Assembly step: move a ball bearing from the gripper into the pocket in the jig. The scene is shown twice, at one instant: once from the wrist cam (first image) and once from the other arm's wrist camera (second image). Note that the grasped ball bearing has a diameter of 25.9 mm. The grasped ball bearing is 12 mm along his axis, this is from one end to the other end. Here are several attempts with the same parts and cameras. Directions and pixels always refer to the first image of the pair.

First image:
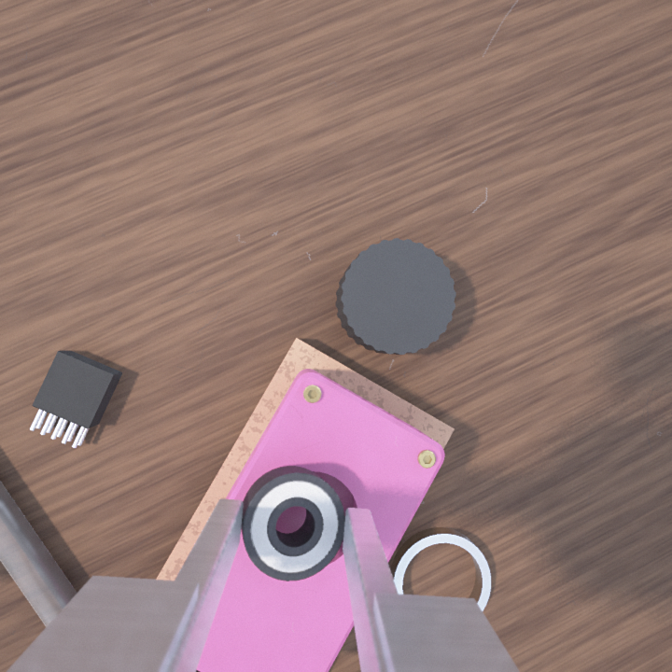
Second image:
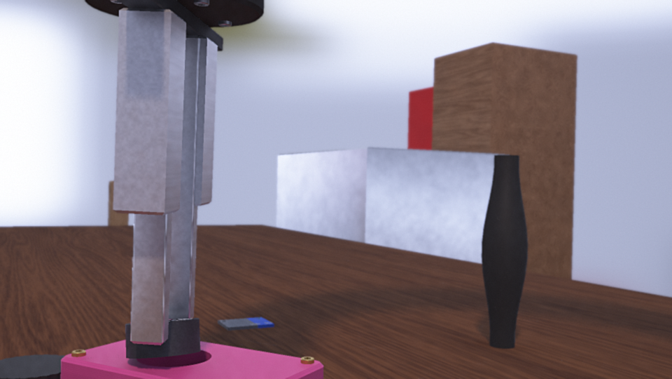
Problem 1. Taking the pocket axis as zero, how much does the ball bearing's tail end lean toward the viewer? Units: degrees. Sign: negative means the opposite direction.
5
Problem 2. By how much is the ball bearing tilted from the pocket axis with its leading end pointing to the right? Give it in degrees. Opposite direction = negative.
-9
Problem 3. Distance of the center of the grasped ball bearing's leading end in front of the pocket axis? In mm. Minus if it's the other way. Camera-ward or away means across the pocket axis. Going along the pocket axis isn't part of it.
3
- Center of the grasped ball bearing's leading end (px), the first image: [288, 514]

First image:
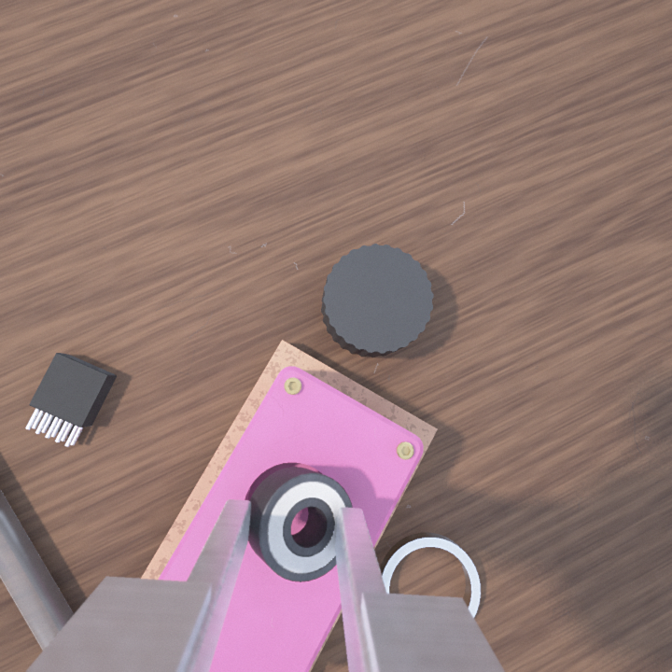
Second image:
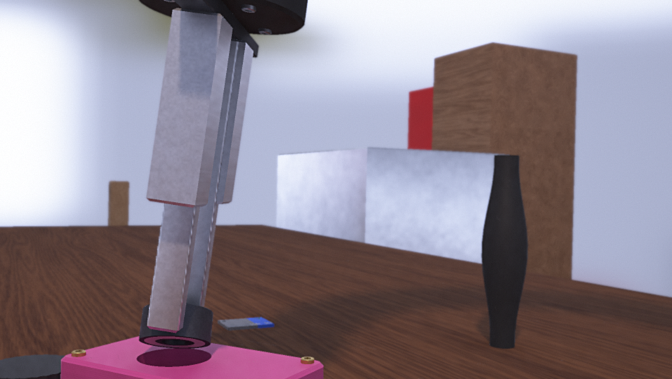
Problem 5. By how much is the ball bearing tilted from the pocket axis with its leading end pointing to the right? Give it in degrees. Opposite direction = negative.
-24
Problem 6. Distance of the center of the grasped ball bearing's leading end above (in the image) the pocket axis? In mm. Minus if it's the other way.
0
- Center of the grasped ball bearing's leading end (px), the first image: [291, 515]

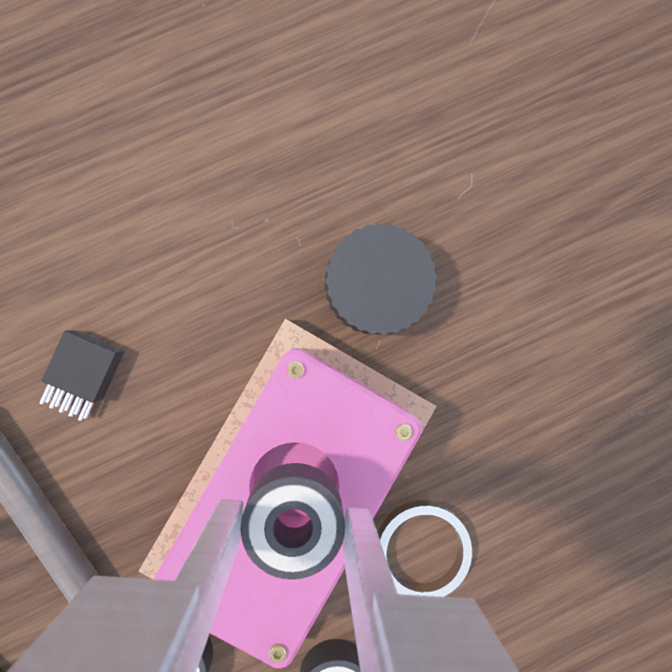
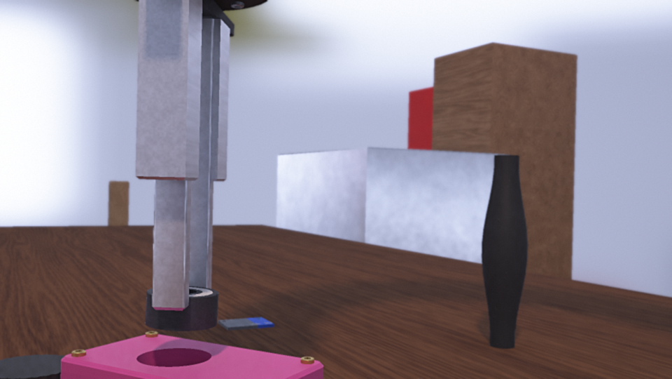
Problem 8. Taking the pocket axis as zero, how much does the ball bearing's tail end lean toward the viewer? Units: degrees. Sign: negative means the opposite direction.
-2
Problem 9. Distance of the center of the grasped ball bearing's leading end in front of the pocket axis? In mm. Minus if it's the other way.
-2
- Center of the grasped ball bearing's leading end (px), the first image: [294, 509]

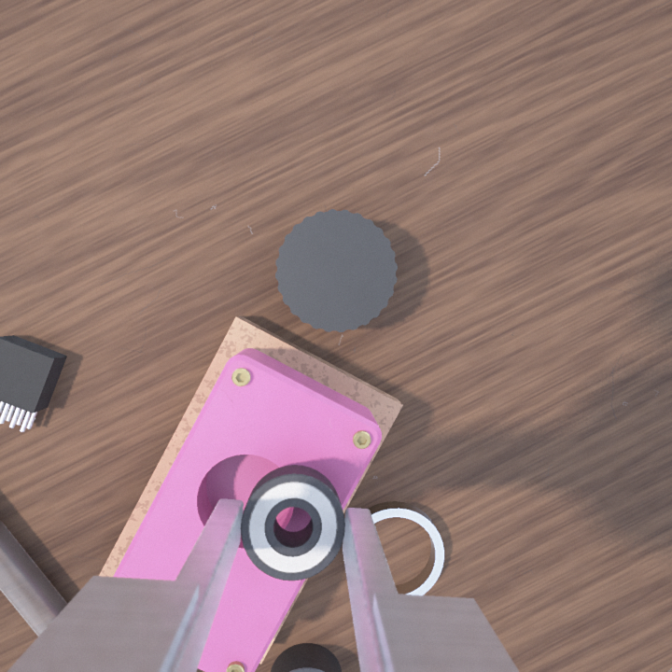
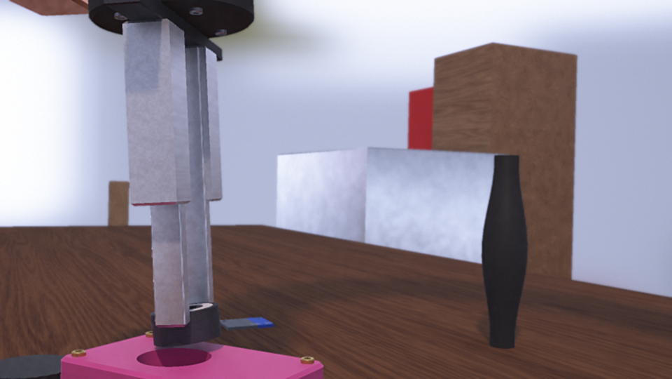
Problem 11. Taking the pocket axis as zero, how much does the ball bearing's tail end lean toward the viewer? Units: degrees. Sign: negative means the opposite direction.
8
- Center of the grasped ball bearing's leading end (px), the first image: [293, 513]
